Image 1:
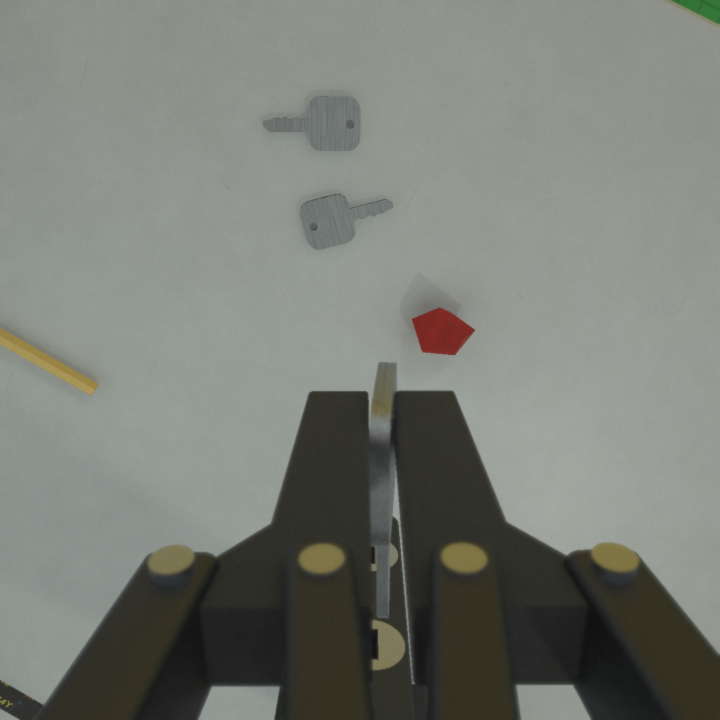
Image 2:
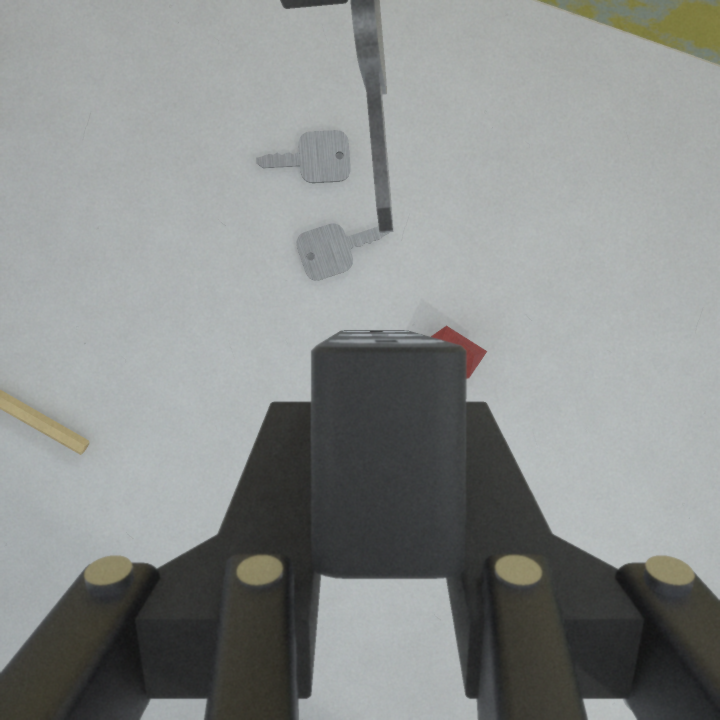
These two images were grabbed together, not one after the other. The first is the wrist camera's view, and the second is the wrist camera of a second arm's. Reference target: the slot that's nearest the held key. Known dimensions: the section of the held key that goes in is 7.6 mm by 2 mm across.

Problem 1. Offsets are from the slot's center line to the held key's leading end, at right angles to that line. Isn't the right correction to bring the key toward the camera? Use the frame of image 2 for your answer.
No
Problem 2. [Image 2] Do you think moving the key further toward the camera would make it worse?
Yes
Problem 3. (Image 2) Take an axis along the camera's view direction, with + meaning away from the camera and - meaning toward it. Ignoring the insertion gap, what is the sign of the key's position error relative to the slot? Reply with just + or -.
-
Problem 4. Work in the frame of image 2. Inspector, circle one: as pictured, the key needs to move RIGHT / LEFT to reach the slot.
Left
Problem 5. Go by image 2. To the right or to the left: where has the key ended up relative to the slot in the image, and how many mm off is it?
To the right, 1.0 mm
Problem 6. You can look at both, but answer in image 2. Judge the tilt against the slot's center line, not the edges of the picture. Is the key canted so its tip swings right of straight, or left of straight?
Right
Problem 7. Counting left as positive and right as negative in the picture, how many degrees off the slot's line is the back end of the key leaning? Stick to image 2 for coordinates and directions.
5.1°
